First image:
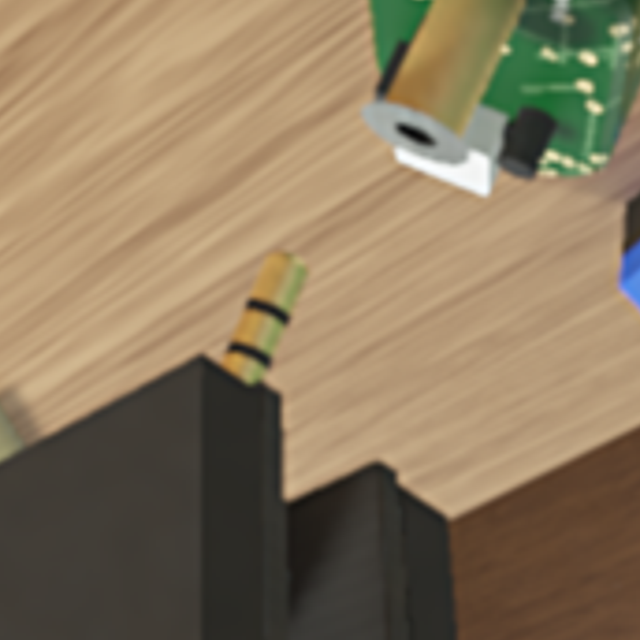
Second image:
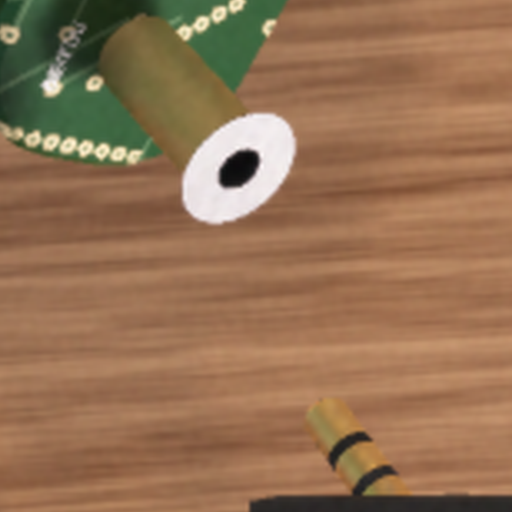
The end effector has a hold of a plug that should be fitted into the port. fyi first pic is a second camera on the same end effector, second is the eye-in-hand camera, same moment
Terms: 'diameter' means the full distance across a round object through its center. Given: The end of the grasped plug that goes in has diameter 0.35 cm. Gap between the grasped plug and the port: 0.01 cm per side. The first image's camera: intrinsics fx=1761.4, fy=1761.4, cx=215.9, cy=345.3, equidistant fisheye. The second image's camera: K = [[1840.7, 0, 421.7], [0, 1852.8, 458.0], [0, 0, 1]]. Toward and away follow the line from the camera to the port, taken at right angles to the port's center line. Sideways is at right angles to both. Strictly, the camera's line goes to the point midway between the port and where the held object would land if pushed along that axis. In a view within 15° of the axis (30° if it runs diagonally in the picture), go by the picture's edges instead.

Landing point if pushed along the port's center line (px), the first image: (382, 74)
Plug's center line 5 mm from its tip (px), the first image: (265, 318)
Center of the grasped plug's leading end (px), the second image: (320, 410)
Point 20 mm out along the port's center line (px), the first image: (311, 349)
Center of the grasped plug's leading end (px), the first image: (290, 259)
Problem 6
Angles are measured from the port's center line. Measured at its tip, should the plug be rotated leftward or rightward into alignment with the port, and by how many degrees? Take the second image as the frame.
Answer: Leftward, 3°
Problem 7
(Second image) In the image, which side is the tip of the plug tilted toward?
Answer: Right
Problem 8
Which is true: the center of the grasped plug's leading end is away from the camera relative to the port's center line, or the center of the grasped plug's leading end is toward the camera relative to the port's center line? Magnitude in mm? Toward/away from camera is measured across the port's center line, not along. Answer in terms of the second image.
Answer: Away, 6.7 mm
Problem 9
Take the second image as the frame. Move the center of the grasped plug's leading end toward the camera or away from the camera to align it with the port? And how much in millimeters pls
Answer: Toward, 6.7 mm
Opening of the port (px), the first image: (416, 134)
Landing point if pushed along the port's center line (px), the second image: (204, 271)
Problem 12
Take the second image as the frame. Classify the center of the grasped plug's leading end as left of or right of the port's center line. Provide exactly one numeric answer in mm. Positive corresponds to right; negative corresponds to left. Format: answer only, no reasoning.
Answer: -7.0
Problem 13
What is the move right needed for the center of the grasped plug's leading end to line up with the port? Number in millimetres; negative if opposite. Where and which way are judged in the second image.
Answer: 7.0
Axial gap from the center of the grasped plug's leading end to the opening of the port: 16.4 mm
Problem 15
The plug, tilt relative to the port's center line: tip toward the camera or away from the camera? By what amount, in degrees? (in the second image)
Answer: Away, 2°
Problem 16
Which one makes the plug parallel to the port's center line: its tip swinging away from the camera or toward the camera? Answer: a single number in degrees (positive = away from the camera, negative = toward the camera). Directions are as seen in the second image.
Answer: -2
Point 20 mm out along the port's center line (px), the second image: (390, 340)
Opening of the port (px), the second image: (238, 168)
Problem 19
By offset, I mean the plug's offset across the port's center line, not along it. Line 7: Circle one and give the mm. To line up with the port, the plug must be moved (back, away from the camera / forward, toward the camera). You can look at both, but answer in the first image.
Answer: Back, away from the camera, 8.6 mm
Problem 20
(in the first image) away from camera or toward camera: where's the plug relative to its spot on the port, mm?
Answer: toward camera, 8.6 mm
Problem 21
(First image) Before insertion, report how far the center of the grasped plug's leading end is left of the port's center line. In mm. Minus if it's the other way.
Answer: 4.5
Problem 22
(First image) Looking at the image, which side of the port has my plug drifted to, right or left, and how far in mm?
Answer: Left, 4.5 mm
